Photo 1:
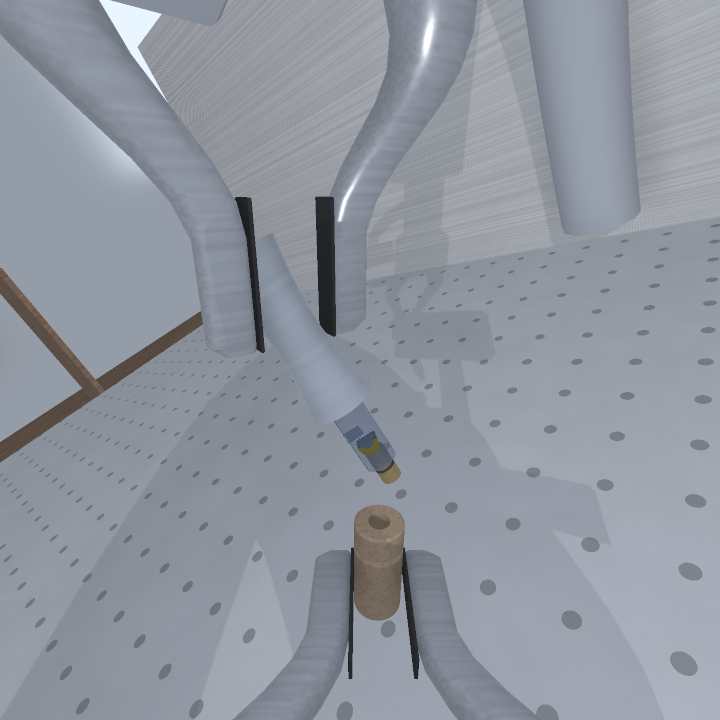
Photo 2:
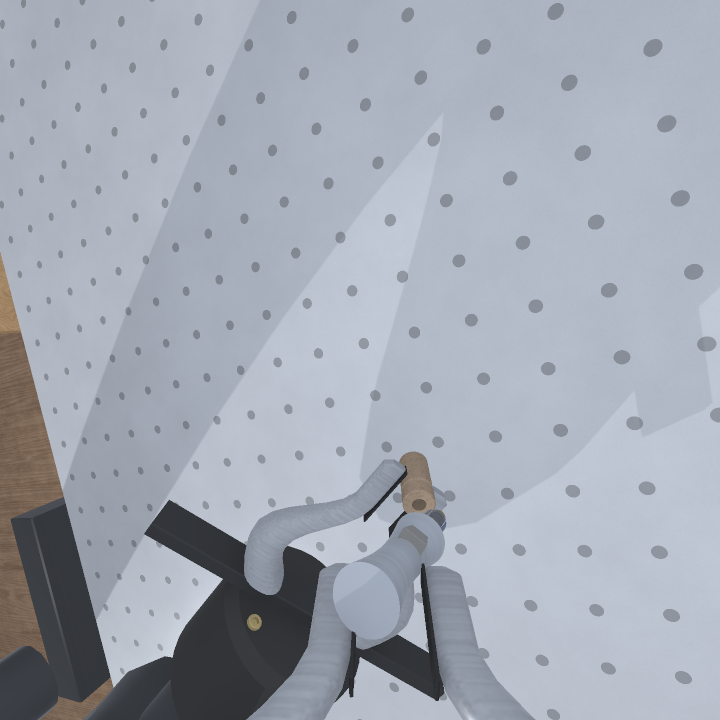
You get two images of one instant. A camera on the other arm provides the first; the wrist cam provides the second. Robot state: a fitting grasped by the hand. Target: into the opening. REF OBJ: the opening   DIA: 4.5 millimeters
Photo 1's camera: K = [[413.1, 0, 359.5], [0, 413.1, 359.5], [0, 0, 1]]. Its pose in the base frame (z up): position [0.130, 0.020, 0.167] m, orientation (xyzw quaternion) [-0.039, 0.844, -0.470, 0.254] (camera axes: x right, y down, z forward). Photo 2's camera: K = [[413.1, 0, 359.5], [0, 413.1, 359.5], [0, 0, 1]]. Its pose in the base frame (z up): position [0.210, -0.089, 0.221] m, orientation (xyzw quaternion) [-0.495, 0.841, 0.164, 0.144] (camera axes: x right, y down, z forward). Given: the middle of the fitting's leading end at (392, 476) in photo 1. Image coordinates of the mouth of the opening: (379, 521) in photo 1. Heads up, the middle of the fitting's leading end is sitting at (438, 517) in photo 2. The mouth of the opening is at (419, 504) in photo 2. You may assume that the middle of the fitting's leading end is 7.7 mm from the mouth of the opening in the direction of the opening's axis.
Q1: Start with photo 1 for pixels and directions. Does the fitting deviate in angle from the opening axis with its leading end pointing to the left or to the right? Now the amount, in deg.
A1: Right, 31.7 deg
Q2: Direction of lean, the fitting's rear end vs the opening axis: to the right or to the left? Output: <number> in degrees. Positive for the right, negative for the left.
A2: -31.7
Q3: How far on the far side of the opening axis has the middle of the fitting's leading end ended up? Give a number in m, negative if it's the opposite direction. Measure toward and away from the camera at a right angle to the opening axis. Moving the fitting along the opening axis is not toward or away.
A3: 0.0046
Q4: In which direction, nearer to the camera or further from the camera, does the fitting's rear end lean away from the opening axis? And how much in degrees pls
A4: Further, 0.9 deg
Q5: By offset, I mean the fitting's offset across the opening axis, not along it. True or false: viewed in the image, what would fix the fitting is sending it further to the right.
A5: False
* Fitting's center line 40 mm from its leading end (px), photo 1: (282, 315)
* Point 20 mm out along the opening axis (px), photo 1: (382, 438)
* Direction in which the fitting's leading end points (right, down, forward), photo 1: [0.52, 0.81, 0.27]
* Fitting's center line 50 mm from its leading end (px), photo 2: (371, 593)
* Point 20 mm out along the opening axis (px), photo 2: (426, 554)
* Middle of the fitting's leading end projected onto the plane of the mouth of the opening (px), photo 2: (434, 499)
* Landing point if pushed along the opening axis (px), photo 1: (390, 506)
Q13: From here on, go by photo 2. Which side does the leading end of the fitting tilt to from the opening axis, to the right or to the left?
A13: Right
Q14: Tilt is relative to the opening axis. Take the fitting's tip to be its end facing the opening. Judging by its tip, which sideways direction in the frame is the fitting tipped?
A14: Right
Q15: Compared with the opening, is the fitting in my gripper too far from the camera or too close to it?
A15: It's too close to the camera.
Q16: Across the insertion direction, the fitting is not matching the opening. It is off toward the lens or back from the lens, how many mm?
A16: Toward the lens, 1.0 mm.
